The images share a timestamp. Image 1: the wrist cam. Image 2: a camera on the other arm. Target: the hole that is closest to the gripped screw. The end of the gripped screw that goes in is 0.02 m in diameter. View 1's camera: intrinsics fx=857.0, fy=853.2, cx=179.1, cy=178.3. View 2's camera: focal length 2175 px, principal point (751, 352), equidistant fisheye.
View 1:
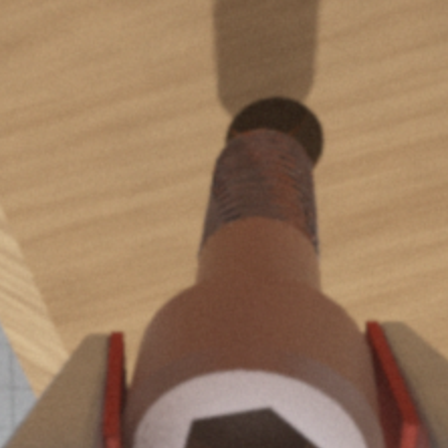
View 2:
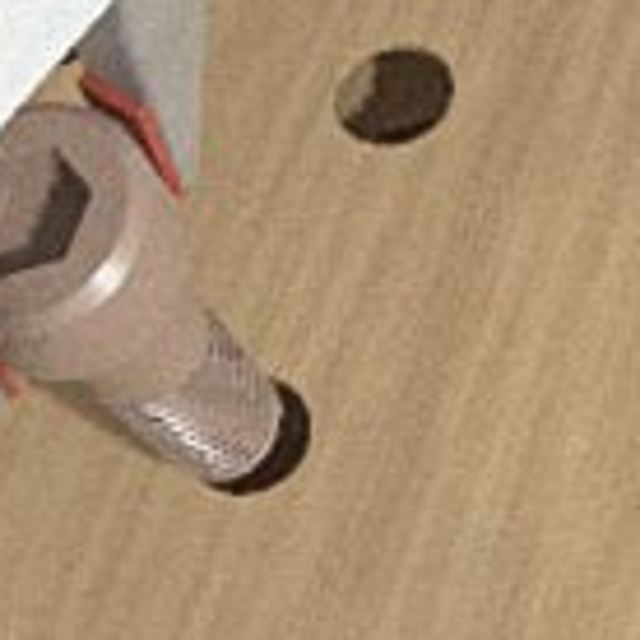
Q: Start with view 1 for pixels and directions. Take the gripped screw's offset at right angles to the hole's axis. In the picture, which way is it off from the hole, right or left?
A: left

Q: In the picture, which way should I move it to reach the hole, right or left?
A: right

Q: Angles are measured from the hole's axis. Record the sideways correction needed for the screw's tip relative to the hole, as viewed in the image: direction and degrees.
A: Left, 6°

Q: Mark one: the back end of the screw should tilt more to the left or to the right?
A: right

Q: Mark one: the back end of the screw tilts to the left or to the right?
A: left
